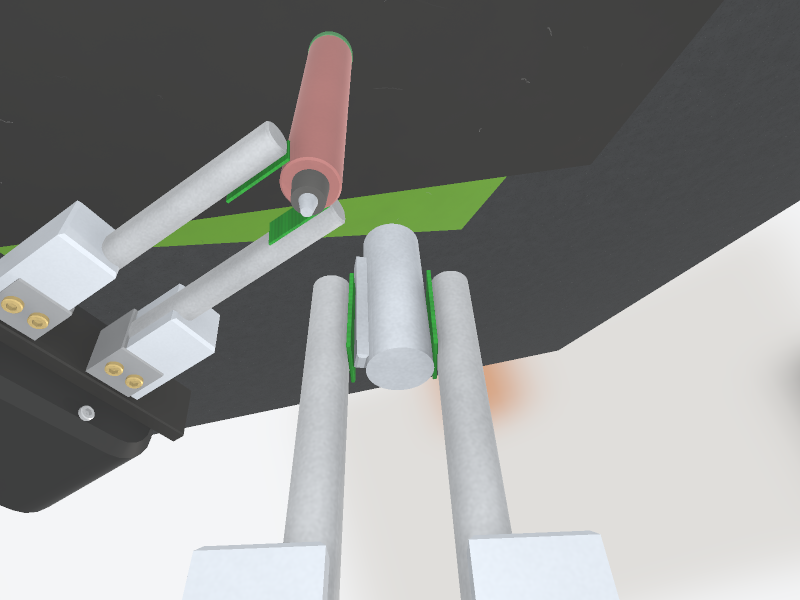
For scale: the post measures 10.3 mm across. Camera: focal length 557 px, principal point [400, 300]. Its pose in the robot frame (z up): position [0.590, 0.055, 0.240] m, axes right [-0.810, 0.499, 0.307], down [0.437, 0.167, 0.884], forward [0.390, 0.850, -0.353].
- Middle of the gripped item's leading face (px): [390, 245]
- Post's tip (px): [306, 212]
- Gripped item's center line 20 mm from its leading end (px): [394, 299]
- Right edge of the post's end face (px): [312, 212]
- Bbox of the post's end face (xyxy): [300, 207, 312, 217]
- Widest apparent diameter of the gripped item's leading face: 54 px
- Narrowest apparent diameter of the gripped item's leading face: 42 px
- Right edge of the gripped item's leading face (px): [417, 246]
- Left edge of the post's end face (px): [300, 211]
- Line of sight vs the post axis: 36 deg
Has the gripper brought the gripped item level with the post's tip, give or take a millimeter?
No
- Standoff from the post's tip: 6.7 mm
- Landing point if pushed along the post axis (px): [390, 229]
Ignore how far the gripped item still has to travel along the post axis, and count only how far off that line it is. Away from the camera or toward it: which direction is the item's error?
Away from the camera.
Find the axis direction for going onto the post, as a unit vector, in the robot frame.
[0.00, 0.48, -0.88]
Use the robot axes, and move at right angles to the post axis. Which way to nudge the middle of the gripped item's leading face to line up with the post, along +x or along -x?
+x
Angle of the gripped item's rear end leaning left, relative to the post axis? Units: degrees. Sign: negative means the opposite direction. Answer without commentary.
-2
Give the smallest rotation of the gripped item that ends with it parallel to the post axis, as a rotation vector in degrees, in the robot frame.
[1, 1, 0]
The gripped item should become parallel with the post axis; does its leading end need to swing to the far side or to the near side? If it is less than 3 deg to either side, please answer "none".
none
